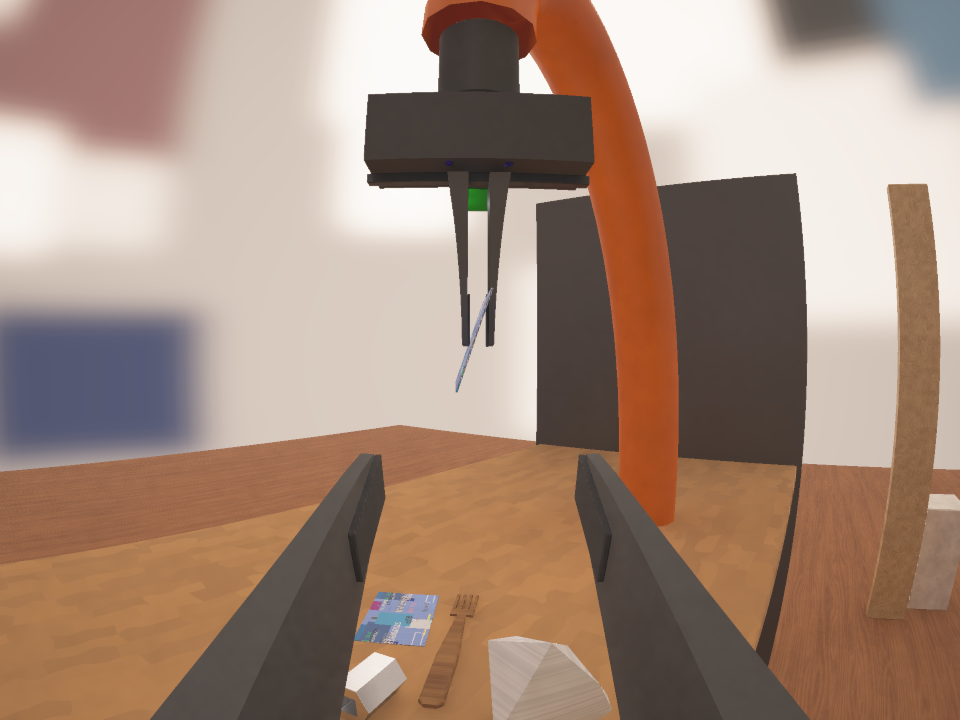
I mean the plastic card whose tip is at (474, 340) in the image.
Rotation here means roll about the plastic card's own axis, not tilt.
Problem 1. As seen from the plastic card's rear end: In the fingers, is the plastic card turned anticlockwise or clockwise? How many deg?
19 degrees anticlockwise
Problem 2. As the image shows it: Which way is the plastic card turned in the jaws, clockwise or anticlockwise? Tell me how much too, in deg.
19 degrees clockwise
